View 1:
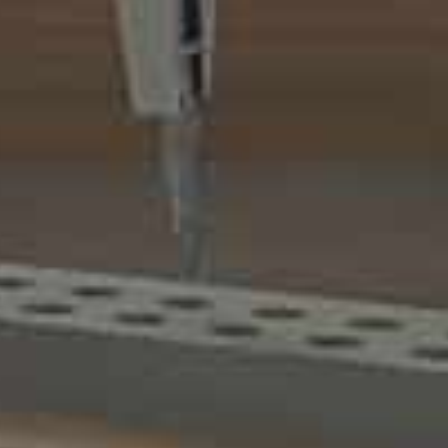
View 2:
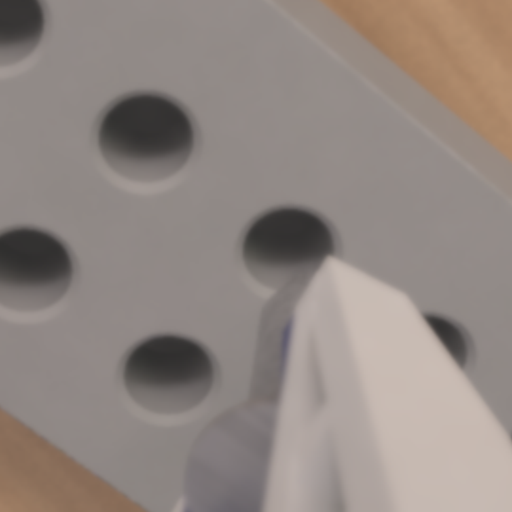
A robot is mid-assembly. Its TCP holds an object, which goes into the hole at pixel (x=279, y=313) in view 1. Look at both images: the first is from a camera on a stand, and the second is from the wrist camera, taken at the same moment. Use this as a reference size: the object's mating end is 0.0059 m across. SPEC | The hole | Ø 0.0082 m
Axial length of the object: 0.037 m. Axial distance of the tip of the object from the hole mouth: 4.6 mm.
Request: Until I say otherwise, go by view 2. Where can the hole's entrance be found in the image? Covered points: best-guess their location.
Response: (423, 359)
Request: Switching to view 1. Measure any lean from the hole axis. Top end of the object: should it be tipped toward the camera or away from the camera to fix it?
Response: toward
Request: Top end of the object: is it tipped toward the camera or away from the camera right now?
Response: away
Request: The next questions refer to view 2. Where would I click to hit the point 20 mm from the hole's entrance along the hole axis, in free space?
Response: (453, 478)
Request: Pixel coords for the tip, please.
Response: (300, 278)
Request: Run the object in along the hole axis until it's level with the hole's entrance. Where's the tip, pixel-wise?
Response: (297, 255)
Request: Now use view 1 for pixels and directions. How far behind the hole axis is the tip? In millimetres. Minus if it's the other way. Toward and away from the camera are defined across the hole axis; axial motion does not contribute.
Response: +6.8
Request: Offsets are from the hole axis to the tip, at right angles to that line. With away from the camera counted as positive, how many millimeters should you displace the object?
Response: -6.8 mm
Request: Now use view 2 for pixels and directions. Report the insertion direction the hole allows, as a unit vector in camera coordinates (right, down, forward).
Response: [-0.07, -0.38, 0.92]
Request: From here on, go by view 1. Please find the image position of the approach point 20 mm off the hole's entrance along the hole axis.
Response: (283, 187)
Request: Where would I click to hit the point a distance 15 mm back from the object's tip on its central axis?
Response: (183, 182)
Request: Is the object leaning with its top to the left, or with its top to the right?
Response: Top to the left
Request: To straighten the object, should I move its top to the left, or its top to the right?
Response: Top to the right
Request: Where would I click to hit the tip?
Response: (191, 274)
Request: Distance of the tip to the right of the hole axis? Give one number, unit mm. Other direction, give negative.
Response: -14.2
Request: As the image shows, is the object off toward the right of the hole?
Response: No
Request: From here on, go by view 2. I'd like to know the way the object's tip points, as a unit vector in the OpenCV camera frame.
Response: [0.03, -0.32, 0.95]
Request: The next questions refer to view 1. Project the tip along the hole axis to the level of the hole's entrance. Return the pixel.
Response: (190, 302)
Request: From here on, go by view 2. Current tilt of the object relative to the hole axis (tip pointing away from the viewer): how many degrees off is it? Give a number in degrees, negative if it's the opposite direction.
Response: +5
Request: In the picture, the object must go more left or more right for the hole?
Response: More right
